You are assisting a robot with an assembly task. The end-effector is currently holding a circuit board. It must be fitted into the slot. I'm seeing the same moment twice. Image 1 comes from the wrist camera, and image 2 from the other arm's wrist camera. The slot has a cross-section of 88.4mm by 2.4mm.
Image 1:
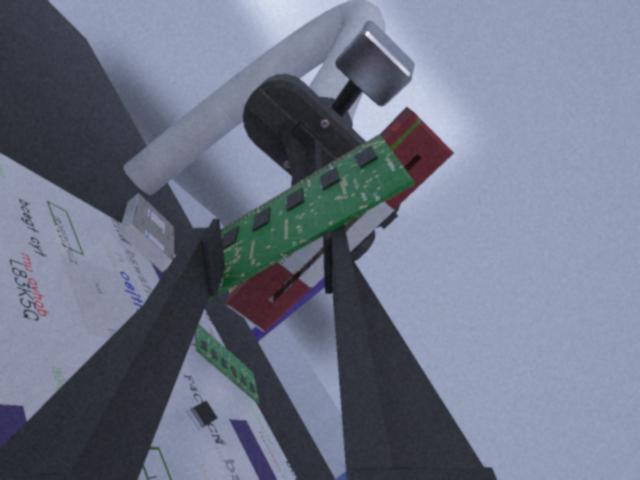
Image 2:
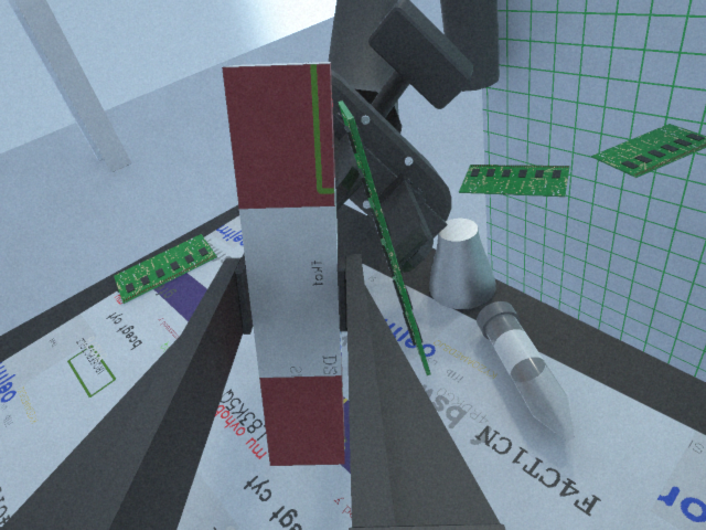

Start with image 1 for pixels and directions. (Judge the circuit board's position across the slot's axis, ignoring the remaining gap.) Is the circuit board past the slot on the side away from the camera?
No
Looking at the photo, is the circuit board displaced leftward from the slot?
Yes
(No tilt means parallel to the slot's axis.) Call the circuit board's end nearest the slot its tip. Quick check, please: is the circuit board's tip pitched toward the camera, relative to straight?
Yes
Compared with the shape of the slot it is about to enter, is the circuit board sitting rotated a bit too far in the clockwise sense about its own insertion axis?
Yes
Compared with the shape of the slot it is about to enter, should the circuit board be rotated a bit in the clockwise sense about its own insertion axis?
No
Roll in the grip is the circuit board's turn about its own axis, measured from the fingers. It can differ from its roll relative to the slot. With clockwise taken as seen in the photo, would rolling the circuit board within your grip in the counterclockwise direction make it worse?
Yes
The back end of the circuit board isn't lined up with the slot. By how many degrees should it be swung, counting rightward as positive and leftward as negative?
-2°
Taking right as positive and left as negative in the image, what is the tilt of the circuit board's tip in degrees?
-2°
